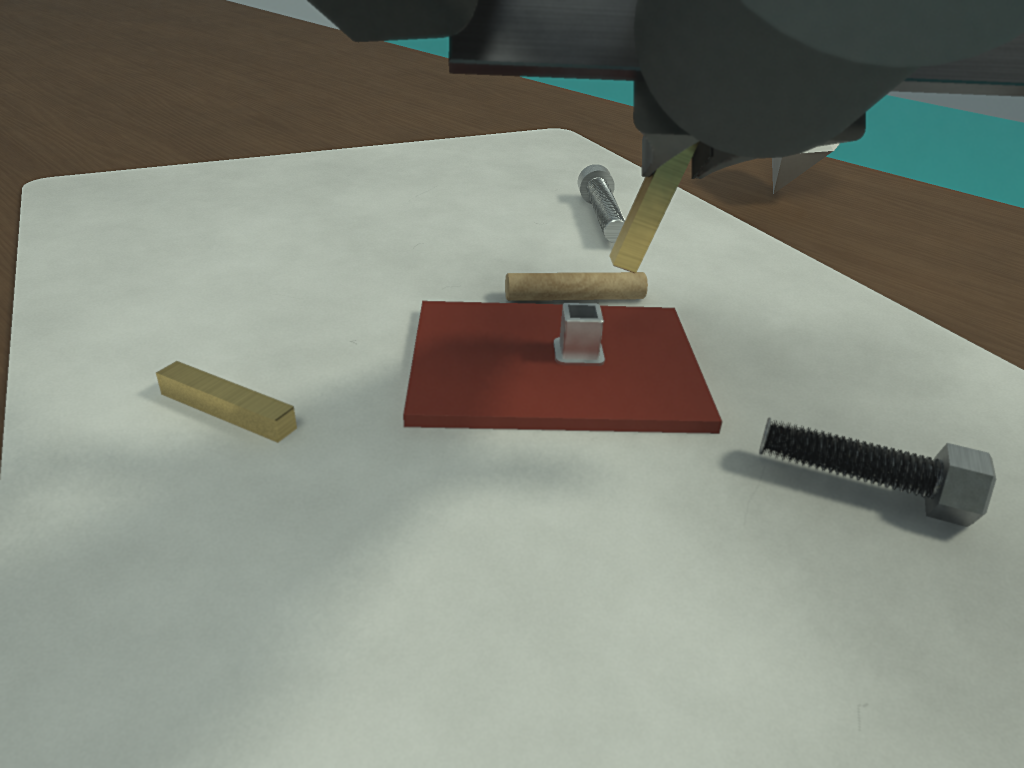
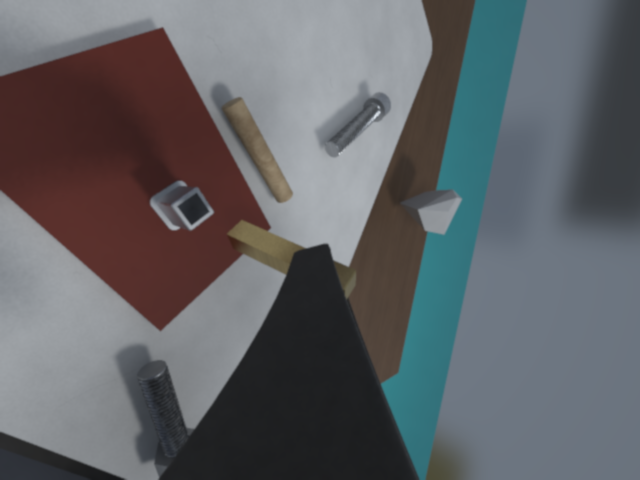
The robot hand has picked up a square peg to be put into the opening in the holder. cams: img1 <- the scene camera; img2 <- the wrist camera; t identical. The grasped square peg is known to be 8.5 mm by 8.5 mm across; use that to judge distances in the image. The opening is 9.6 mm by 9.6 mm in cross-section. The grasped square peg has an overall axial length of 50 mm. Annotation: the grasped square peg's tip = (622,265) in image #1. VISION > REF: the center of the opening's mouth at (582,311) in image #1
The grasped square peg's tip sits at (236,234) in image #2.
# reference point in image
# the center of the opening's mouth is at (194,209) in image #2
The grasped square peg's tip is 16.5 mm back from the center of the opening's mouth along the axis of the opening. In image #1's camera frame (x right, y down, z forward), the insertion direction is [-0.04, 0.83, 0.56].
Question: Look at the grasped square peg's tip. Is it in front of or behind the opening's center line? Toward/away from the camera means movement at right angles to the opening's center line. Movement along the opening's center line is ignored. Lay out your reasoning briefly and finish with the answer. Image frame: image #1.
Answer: Image #1: tip at (622,265), opening at (582,311)
Image #2: tip at (236,234), opening at (194,209)
Let g be the gap along the axis, d the offset away from image #1's camera, and s the offset to the right in image #1
s ≈ 11.3 mm
In image #1 it looks 16.6 mm out along the axis: 0.88 g + 0.47 d - 0.01 s = 16.6
In image #2 it looks 6.2 mm across the axis (down is positive): -0.61 d + 0.79 s = 6.2
Solving: g = 16.6 mm, d = 4.5 mm
So: Behind
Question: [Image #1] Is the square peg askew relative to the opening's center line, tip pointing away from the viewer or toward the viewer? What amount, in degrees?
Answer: 7 deg toward
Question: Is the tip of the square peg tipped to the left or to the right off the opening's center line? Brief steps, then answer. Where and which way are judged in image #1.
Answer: Tip at (622,265)
30 mm back along its center line: (661,181)
If it were straight, that would be at (633,177)
The difference has a component of 28.2 px to the right
At about 3.2 px/mm, that's 28.2 / 3.2 = 8.8 mm
Its back end leans asin(8.8 / 30) = 17° that way, so its tip points to the left
So: Left
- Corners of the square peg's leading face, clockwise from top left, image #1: (610,257), (630,264), (634,273), (613,266)
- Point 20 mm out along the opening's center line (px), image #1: (588,258)
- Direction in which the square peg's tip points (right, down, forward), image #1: [-0.35, 0.81, 0.46]
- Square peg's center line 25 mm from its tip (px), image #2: (287,257)
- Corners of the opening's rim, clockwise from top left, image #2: (176,206), (196,192), (209,211), (191,225)
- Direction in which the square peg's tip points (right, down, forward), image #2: [-0.85, -0.35, 0.39]
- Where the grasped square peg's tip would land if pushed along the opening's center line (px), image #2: (214,228)
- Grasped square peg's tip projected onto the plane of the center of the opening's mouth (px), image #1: (616,308)
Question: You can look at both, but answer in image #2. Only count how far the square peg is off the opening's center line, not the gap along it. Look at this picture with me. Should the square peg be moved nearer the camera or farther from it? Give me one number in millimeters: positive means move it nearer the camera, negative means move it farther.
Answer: +10.8 mm
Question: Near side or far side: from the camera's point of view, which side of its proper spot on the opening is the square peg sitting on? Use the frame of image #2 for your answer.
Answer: Far side
